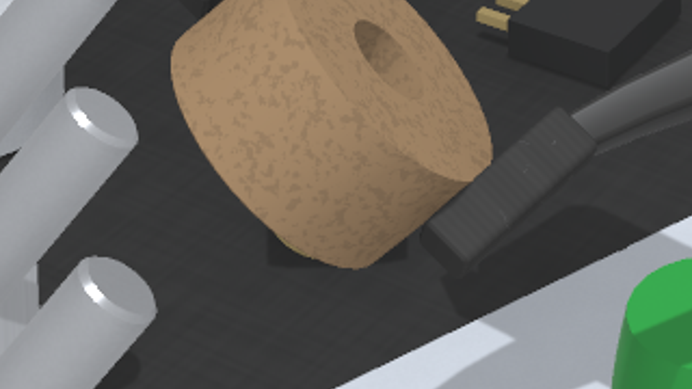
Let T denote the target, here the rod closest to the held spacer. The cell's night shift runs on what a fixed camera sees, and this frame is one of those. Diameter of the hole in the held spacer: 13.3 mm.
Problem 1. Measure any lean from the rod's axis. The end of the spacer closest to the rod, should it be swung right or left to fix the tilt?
It should be swung right.
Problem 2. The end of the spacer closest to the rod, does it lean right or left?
It leans left.
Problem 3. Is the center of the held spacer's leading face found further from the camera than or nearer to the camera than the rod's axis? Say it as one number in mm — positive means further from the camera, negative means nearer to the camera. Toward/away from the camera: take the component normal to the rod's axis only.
-1.1
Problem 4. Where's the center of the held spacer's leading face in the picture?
(279, 149)
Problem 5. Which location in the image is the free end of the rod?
(121, 285)
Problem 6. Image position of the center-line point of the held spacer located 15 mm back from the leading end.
(359, 84)
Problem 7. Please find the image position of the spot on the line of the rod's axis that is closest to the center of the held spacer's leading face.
(257, 126)
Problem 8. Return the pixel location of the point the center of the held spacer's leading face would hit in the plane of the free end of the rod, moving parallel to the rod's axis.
(142, 307)
